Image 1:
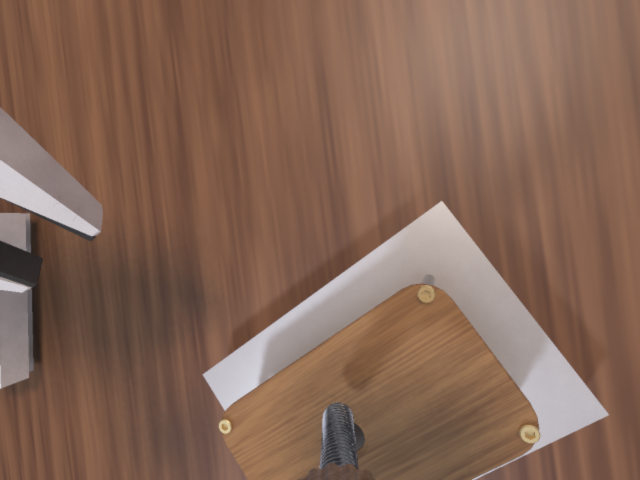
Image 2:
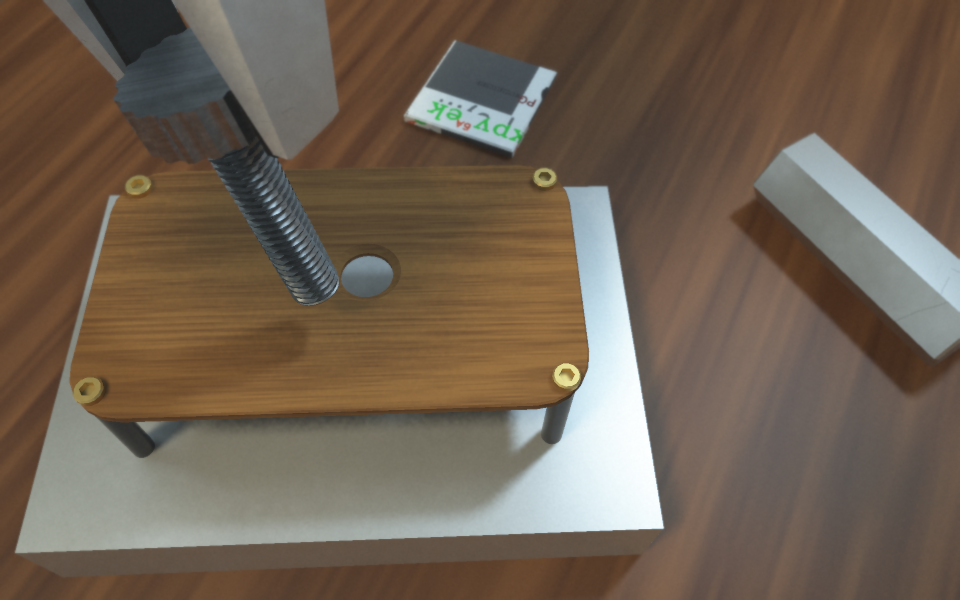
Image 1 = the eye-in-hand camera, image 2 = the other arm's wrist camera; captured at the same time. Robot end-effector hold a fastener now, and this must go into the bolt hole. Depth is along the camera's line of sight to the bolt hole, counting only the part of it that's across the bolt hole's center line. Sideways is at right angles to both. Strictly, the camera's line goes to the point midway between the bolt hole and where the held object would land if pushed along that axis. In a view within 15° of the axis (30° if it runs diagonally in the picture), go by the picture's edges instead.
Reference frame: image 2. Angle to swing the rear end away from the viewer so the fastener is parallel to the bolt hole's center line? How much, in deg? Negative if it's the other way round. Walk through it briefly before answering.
Leading end at (316, 287)
50 mm back along its center line: (194, 72)
If it were straight, that would be at (261, 99)
The difference has a component of 47.4 px away from the viewer
At about 4.8 px/mm, that's 47.4 / 4.8 = 9.9 mm
Its rear end leans asin(9.9 / 50) = 11° that way, so its leading end points toward the viewer
Answer: -11
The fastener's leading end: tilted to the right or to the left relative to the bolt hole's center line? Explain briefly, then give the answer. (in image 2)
Leading end at (316, 287)
50 mm back along its center line: (194, 72)
If it were straight, that would be at (261, 99)
The difference has a component of 62.1 px to the left
At about 7.12 px/mm, that's 62.1 / 7.12 = 8.7 mm
Its rear end leans asin(8.7 / 50) = 10° that way, so its leading end points to the right
Answer: Right
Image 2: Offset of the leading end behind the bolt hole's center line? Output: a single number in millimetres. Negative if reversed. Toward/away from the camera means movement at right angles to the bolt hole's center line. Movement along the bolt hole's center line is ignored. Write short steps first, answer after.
Image 2: leading end at (316, 287), bolt hole at (366, 271)
Image 1: leading end at (338, 416), bolt hole at (348, 438)
Let g be the gap along the axis, d the offset away from image 2's camera, and s the offset to the right in image 2
s ≈ -10.6 mm
In image 2 it looks -1.3 mm out along the axis: 0.56 g + 0.83 d + 0.05 s = -1.3
In image 1 it looks -5.6 mm across the axis (right is positive): 0.95 d - 0.31 s = -5.6
Solving: g = 12.5 mm, d = -9.4 mm
Answer: -9.4
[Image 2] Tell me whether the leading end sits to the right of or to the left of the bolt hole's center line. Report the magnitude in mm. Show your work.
Leading end at (316, 287), bolt hole at (366, 271)
Gap along the axis ≈ 12.1 mm
Pushed straight in, it lands at (325, 318)
Its miss has a component of 50.2 px to the left
Scale that way ≈ 4.75 px/mm
Offset = 50.2 / 4.75 = 10.6 mm
Answer: Left, 10.6 mm
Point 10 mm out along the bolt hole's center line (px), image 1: (341, 455)
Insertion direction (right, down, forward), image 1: [0.30, -0.04, 0.95]
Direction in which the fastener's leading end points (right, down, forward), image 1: [0.04, -0.04, 1.00]
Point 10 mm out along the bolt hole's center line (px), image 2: (361, 245)
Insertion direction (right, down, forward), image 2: [-0.02, 0.53, 0.85]
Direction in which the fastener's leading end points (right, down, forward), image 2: [0.20, 0.63, 0.75]
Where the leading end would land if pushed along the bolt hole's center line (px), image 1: (346, 399)
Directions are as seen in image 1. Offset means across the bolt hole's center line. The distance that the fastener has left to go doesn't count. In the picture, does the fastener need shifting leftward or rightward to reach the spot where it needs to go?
It needs shifting rightward.
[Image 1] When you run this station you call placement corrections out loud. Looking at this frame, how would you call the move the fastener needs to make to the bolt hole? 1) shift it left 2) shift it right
2
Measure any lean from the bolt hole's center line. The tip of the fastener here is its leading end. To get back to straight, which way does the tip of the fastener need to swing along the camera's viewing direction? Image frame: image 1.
Toward the camera
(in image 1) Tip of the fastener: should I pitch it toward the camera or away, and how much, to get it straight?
Toward, 7°
